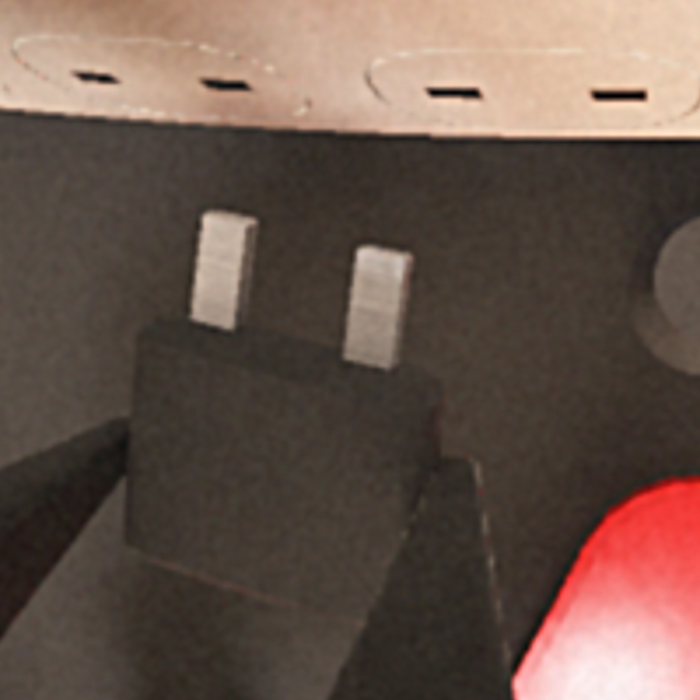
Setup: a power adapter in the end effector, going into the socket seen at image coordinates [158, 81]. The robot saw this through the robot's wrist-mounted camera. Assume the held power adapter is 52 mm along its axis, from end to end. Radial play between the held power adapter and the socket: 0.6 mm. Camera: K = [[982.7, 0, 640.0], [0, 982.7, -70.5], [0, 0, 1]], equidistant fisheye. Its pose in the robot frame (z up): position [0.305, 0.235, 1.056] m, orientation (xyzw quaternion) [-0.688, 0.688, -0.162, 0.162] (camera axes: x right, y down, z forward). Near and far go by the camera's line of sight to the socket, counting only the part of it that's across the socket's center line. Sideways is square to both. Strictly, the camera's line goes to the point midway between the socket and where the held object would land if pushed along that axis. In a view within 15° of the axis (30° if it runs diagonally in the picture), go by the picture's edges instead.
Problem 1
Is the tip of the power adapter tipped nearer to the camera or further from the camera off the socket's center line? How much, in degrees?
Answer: nearer, 16°
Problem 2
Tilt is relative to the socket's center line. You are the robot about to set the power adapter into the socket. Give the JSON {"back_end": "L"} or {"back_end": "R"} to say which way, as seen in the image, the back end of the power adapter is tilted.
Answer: {"back_end": "L"}
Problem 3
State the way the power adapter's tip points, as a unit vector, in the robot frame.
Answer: [0.96, -0.14, 0.24]
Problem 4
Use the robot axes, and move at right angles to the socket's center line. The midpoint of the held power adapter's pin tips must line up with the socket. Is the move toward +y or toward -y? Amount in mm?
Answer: +y, 25.6 mm
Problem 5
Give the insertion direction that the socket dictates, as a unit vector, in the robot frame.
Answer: [1.00, 0.00, 0.00]
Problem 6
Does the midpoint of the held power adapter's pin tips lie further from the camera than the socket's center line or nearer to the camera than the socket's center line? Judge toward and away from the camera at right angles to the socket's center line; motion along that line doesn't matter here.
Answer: nearer
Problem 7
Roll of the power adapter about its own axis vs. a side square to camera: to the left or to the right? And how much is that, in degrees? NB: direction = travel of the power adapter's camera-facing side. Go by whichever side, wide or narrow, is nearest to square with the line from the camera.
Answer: left, 19°
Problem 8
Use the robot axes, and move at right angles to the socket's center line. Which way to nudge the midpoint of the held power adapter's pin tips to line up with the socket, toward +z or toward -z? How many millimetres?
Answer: -z, 0.8 mm
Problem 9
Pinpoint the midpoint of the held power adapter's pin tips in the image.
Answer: (306, 233)
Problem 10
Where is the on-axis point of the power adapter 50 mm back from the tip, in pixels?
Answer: (270, 572)
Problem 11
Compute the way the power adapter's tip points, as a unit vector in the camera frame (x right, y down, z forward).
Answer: [0.14, -0.97, 0.21]
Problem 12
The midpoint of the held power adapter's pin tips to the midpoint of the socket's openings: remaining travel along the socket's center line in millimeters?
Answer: 20.1 mm
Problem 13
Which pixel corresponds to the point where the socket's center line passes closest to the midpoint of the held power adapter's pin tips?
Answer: (138, 218)
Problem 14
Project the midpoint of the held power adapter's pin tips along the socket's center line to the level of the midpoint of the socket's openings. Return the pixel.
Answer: (321, 87)
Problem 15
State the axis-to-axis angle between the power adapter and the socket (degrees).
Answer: 16°
